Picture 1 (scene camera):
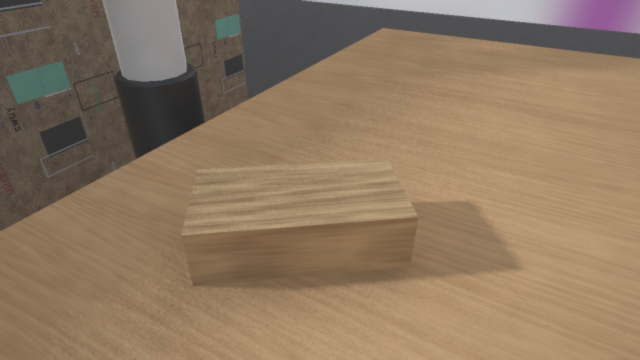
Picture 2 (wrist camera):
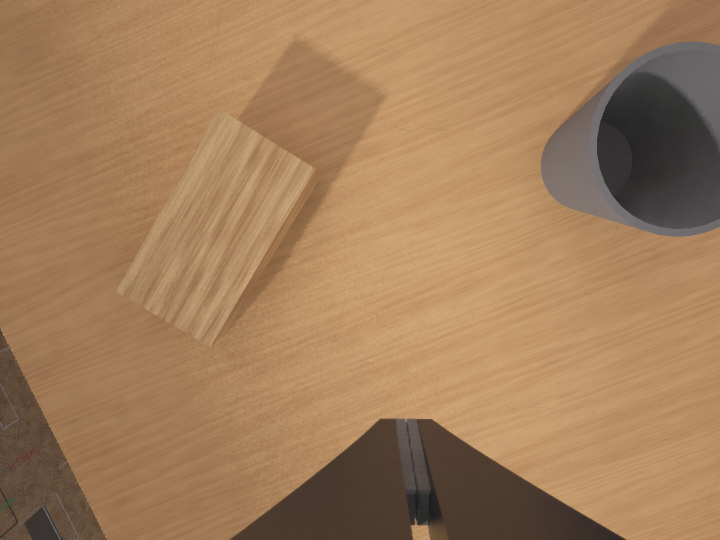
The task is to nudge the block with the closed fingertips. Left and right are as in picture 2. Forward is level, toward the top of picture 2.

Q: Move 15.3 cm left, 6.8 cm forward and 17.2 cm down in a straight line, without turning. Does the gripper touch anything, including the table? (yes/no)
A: no
